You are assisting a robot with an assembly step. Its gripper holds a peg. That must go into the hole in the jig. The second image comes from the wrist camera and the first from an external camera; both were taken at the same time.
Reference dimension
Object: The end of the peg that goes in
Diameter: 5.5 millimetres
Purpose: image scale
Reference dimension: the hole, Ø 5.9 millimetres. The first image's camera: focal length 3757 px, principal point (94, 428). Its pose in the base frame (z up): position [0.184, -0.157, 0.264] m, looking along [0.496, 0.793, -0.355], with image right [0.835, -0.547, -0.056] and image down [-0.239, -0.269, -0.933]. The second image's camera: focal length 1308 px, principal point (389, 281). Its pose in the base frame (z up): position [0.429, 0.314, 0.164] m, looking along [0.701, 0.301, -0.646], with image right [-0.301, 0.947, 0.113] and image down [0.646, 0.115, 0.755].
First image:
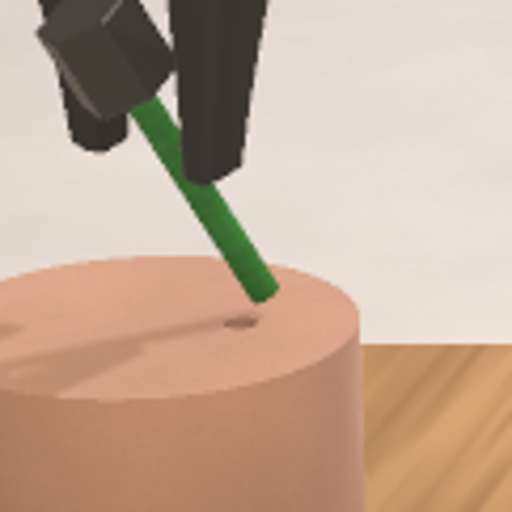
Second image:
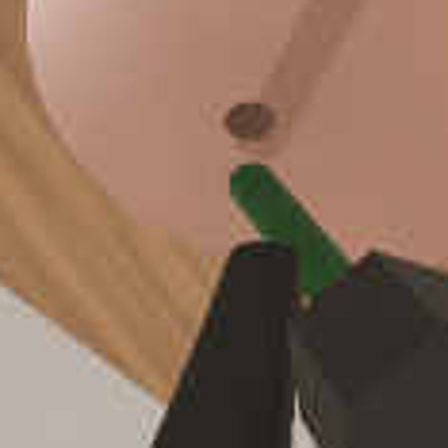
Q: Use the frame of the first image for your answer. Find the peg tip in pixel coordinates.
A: (265, 292)
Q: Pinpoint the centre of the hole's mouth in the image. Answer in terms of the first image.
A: (240, 323)
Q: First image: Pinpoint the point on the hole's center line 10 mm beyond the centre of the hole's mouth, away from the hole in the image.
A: (238, 268)
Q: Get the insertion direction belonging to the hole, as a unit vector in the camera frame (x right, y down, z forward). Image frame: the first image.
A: [0.06, 0.93, 0.36]
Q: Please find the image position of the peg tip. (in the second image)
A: (251, 184)
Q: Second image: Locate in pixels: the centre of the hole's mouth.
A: (250, 121)
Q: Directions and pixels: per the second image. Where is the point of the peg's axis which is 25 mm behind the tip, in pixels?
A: (312, 259)
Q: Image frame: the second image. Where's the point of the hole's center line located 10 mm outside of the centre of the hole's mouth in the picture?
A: (254, 183)
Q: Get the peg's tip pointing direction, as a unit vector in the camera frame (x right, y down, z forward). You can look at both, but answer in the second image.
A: [-0.33, -0.36, 0.87]
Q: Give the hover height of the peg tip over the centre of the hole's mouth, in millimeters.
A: 3.7
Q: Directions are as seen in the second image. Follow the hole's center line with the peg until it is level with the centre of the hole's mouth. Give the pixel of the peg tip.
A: (250, 162)
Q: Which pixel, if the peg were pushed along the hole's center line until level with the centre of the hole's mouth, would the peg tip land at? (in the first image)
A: (265, 312)
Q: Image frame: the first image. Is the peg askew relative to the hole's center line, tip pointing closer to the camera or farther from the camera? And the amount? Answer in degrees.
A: 12.4° farther
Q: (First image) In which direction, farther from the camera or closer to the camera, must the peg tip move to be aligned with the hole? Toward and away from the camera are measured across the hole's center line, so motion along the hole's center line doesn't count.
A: Closer
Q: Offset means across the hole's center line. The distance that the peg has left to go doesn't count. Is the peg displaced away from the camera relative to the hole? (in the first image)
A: Yes
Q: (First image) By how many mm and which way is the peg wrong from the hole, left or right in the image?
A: 4.3 mm right
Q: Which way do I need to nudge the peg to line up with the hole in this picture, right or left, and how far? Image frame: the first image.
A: Left, 4.3 mm
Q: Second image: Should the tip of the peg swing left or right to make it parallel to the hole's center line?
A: Right
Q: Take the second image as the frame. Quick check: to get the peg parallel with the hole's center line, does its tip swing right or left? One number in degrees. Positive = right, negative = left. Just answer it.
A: 12.7
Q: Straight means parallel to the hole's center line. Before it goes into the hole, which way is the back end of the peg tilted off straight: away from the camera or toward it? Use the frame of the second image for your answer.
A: The back end is tilted 26.3° toward the camera.
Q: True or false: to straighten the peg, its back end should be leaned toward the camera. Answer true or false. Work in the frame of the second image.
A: false
